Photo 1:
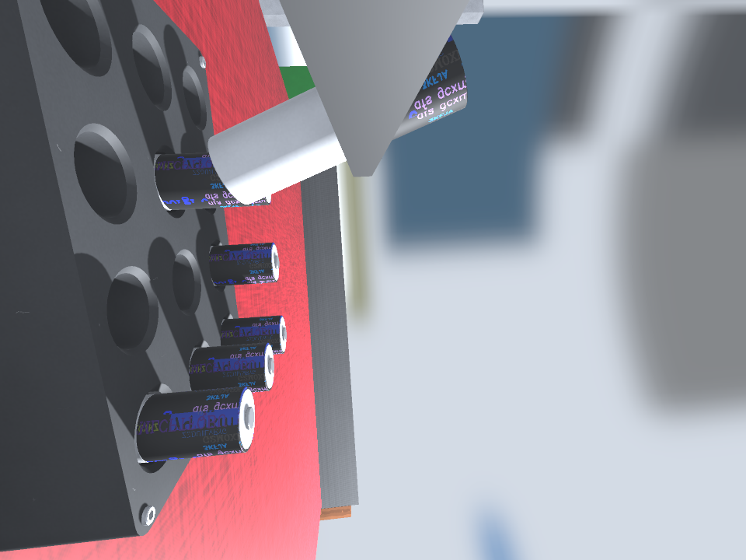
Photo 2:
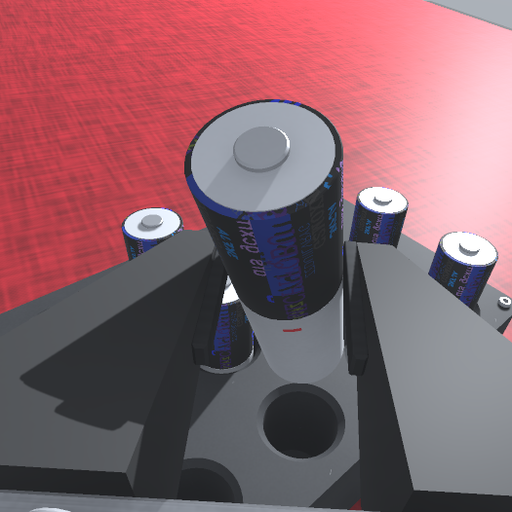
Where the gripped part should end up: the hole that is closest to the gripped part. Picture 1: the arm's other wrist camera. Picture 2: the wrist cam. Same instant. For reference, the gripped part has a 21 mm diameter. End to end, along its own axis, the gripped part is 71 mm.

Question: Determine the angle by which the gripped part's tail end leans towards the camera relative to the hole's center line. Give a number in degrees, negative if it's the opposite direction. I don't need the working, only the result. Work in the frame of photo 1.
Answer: 6
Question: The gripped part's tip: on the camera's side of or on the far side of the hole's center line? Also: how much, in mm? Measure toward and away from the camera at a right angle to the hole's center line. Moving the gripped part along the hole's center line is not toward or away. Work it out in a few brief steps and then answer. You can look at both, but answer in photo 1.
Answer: Photo 1: tip at [230, 171], hole at [109, 175]
Photo 2: tip at [303, 345], hole at [301, 419]
Let g be the gap along the axis, d the offset away from photo 1's camera, and s the offset downward in photo 1
s ≈ 0.3 mm
In photo 1 it looks 30.0 mm out along the axis: 0.87 g + 0.49 d = 30.0
In photo 2 it looks -2.1 mm across the axis (right is positive): -0.82 d + 0.57 s = -2.1
Solving: g = 32.9 mm, d = 2.8 mm
=> far side, 2.8 mm
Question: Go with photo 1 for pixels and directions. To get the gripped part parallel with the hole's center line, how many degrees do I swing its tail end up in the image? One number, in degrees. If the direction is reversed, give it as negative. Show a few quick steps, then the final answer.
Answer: Tip at [230, 171]
50 mm back along its center line: [385, 100]
If it were straight, that would be at [396, 164]
The difference has a component of 63.5 px up in the image
At about 3.64 px/mm, that's 63.5 / 3.64 = 17.4 mm
Its tail end leans asin(17.4 / 50) = 20° that way, so its tip points down in the image
=> -20
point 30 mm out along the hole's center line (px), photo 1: [217, 171]
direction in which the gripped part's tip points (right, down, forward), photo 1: [-0.92, 0.36, 0.13]
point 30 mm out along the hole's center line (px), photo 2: [309, 358]
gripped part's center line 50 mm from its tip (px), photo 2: [280, 238]
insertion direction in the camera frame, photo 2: [-0.07, 0.73, 0.68]
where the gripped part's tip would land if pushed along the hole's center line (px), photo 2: [295, 413]
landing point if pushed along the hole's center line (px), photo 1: [115, 176]
